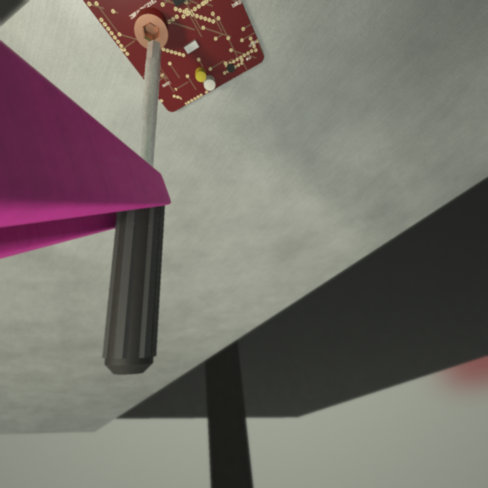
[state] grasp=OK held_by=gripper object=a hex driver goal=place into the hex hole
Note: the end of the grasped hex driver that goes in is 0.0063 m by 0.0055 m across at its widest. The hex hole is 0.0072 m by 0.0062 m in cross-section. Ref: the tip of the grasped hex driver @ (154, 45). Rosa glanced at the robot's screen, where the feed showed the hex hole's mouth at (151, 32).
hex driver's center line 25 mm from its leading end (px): (151, 91)
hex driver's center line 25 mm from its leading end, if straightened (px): (151, 72)
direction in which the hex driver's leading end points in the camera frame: [-0.01, -0.96, 0.28]
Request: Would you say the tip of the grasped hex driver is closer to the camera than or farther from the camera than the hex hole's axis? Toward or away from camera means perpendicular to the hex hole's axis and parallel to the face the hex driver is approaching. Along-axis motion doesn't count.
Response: farther
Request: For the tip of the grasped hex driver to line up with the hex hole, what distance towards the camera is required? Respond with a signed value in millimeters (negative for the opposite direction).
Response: 2
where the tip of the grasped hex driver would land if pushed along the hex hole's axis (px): (155, 38)
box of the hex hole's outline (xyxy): [143, 24, 158, 41]
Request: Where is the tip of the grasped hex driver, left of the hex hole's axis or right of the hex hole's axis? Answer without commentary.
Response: right
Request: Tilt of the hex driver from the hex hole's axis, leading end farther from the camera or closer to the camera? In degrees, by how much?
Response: 21° closer
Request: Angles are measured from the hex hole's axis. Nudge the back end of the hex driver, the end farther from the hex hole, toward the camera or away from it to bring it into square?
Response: Toward the camera
